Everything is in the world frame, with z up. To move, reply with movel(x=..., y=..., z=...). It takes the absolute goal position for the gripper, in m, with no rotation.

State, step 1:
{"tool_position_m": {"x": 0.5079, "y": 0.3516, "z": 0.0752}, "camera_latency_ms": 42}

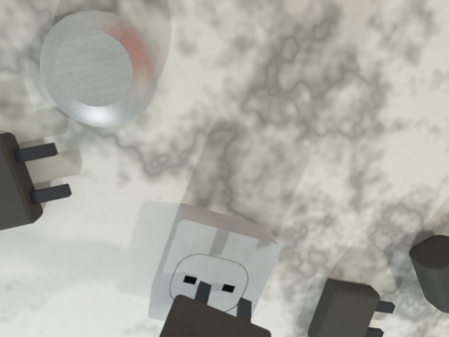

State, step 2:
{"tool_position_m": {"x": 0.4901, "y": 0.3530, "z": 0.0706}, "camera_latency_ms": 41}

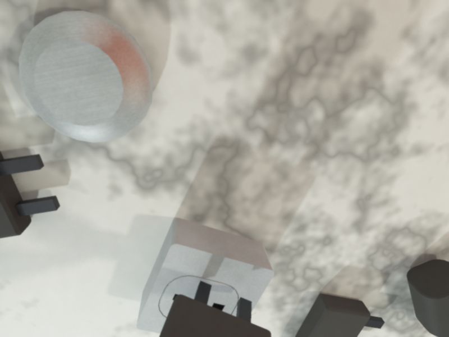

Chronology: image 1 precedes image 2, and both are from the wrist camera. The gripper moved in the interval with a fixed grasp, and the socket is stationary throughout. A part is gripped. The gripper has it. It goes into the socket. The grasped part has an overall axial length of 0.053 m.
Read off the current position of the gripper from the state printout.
{"x": 0.4901, "y": 0.3530, "z": 0.0706}
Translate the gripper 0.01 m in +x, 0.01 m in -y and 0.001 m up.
movel(x=0.5001, y=0.3430, z=0.0716)
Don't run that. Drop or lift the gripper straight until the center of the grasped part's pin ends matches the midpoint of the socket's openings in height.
movel(x=0.4901, y=0.3530, z=0.0657)
